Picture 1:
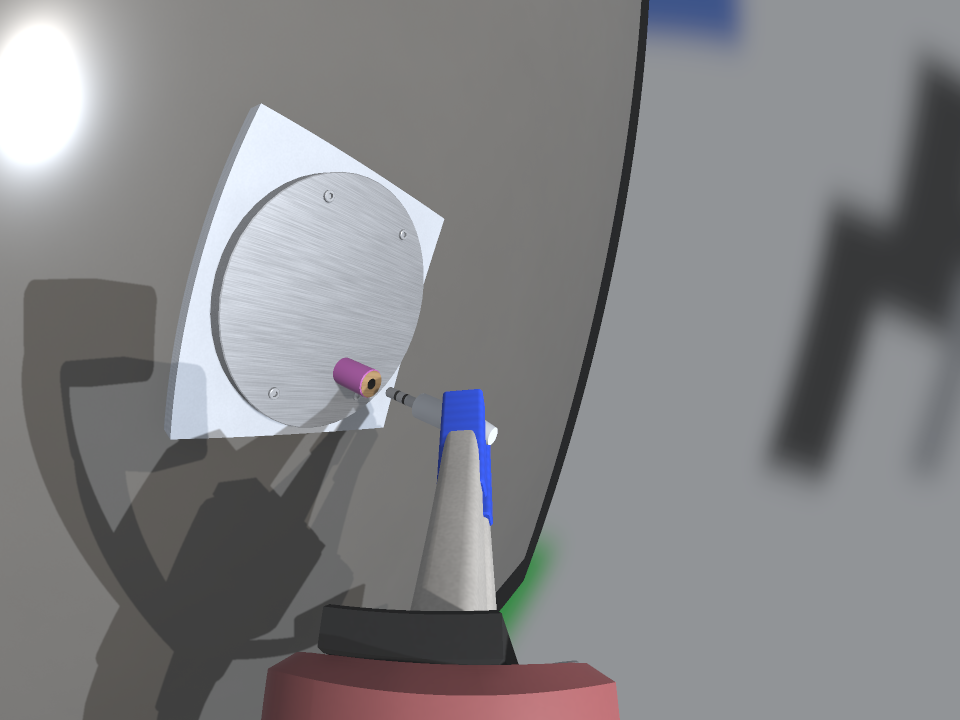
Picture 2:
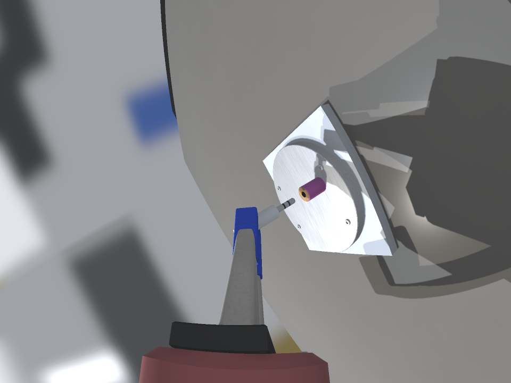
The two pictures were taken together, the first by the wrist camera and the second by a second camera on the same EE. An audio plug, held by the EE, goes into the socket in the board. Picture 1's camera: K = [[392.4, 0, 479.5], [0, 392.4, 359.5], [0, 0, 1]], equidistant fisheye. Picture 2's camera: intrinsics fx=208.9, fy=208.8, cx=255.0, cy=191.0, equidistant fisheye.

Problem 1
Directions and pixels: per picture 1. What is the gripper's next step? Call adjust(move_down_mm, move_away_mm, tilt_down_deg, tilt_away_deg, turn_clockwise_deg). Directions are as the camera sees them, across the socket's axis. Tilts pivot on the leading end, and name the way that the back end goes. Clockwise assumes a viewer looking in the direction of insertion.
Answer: adjust(0.1, -0.2, 0, 0, 0)
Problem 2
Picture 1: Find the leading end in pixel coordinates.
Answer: (388, 391)
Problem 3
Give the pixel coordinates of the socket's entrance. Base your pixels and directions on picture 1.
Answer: (371, 384)
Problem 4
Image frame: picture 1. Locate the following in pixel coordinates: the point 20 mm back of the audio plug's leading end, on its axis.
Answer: (435, 412)
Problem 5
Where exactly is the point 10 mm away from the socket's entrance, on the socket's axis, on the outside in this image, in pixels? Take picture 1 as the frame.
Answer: (392, 393)
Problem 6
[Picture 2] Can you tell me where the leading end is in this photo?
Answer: (293, 200)
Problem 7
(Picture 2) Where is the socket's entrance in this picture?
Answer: (303, 194)
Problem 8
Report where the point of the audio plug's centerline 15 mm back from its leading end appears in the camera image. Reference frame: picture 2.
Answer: (274, 212)
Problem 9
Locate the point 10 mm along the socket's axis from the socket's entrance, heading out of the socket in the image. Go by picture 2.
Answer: (291, 201)
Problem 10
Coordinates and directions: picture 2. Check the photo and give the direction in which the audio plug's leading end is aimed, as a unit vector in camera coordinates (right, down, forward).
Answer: [0.83, -0.44, 0.35]
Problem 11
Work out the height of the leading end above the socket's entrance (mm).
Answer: 7.9
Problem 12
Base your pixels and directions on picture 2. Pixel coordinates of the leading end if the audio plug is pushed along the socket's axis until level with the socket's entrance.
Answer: (303, 194)
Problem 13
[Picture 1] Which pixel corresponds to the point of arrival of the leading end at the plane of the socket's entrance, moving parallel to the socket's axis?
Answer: (371, 383)
